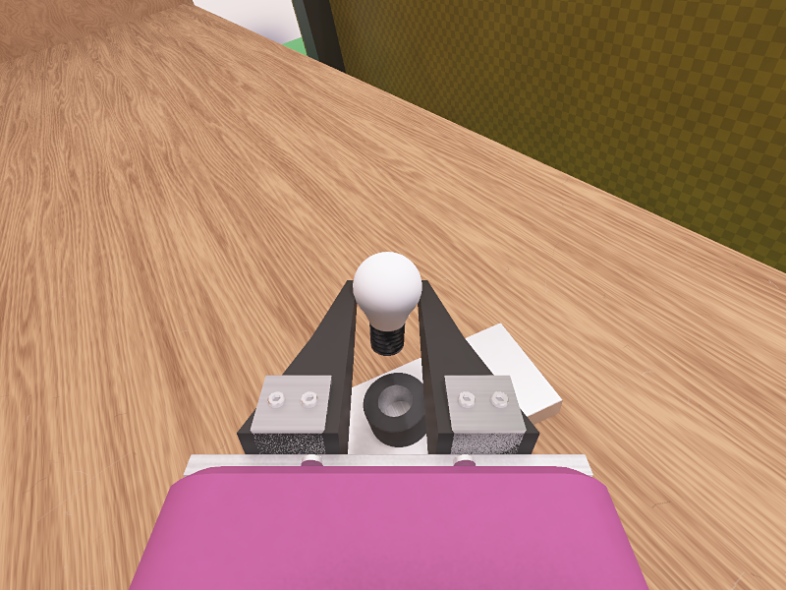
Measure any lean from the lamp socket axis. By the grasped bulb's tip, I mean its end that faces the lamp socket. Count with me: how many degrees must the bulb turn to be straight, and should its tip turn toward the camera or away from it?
5 degrees, away from the camera.

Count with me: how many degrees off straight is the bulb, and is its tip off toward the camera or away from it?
5 degrees, toward the camera.

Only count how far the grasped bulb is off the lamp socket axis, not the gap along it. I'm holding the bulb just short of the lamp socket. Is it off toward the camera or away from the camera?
It's off away from the camera.

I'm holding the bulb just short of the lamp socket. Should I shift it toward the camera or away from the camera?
I should shift it toward the camera.

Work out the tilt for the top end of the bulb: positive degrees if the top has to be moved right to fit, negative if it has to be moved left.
-12°

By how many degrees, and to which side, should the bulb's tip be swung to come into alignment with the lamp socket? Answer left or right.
12 degrees, right

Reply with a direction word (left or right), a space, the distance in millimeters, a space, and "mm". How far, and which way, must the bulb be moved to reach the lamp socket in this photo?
left 3.7 mm

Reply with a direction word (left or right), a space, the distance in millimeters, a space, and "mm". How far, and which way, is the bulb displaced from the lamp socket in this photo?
right 3.7 mm
